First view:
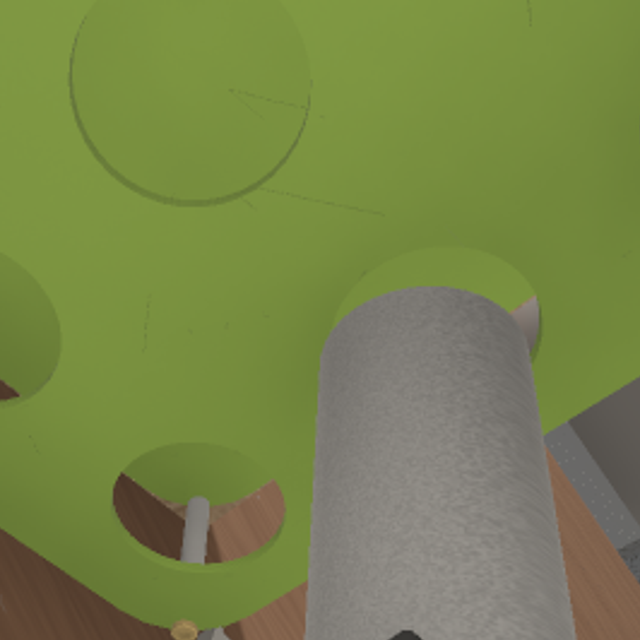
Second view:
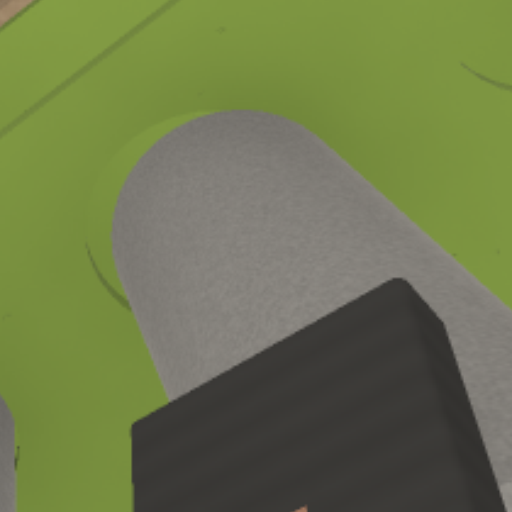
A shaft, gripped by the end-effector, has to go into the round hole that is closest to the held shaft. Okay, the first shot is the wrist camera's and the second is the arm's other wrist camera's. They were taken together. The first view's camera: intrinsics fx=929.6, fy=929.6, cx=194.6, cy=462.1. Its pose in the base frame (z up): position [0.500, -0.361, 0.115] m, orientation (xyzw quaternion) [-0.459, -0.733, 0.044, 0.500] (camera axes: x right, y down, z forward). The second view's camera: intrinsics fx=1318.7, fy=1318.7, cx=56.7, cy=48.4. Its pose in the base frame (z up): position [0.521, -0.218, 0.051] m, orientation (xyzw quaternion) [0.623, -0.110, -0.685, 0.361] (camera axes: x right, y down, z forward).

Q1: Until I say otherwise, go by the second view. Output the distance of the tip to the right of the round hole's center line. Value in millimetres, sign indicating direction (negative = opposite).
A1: 2.3
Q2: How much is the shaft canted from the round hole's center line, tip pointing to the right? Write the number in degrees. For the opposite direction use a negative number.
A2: -7
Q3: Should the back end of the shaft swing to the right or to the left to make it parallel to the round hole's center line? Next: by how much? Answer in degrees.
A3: left, 7°
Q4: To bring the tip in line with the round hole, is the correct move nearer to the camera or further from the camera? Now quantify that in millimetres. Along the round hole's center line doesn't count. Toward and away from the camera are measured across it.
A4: further, 0.6 mm
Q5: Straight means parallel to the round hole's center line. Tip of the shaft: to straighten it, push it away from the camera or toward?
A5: Toward
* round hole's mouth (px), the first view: (434,341)
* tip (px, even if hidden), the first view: (421,358)
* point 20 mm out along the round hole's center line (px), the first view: (453,423)
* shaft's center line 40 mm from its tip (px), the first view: (433,587)
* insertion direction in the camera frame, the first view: [0.08, -0.63, 0.77]
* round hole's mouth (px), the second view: (210,225)
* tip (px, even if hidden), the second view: (231,225)
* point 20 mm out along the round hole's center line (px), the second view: (238,315)
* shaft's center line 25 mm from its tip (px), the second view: (289,308)
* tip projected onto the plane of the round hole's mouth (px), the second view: (227,215)
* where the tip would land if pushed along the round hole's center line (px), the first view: (419,349)
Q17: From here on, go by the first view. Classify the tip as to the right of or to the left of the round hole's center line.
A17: left
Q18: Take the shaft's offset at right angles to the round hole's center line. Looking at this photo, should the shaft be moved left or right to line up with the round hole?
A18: It should be moved right.
